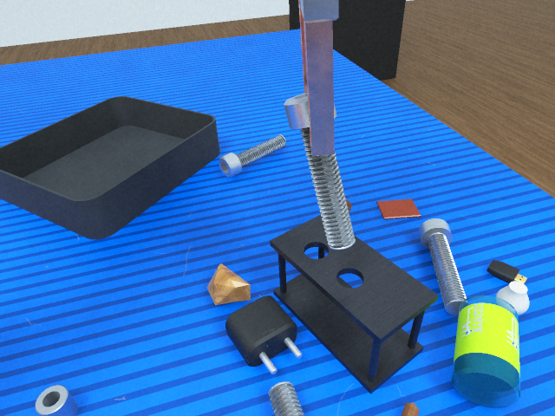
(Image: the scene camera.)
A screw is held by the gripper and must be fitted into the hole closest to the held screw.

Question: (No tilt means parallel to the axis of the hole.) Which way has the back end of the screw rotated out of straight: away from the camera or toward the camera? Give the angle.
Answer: Away from the camera, 13°
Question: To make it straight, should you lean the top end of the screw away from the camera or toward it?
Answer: toward
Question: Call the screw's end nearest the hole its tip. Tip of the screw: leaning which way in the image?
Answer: Right
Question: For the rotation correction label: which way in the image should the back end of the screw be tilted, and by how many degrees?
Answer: Right, 15°
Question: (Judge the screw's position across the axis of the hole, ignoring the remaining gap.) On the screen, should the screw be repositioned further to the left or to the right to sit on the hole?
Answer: It should be repositioned further to the right.
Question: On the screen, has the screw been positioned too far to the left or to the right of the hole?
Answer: It has been positioned too far to the left.
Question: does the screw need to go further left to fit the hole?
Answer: no
